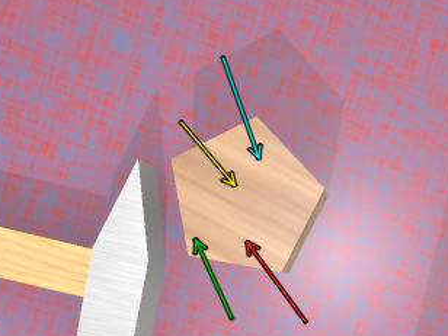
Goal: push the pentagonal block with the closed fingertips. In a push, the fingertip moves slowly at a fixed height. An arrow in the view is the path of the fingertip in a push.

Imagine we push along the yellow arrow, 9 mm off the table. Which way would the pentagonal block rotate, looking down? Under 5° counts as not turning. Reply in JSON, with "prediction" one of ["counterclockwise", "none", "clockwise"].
{"prediction": "none"}
